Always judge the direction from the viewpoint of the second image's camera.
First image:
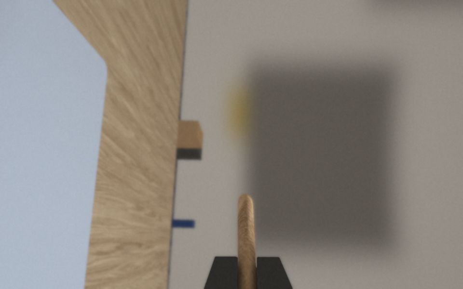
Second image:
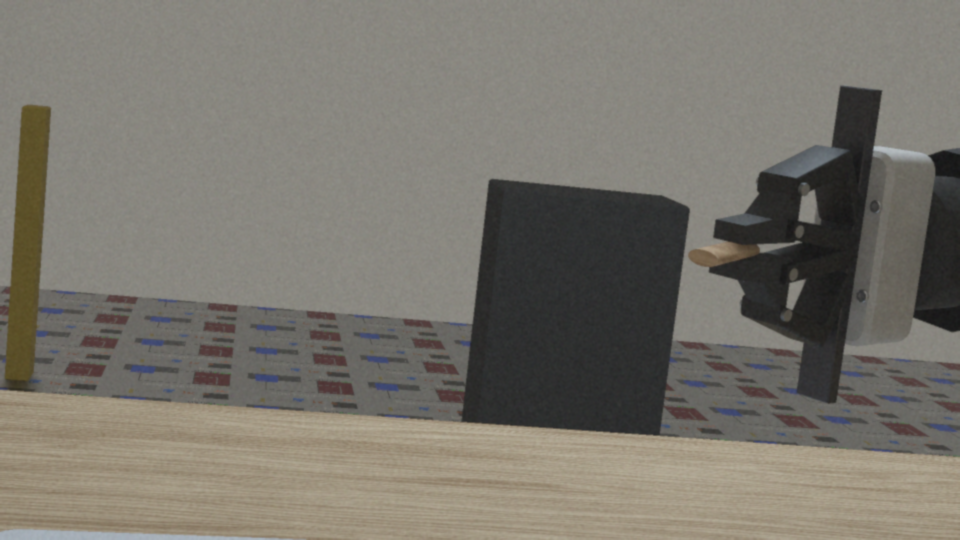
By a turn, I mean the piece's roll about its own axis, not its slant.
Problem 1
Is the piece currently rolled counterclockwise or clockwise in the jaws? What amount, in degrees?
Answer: 4.4 deg clockwise
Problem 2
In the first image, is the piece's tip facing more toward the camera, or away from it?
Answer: away
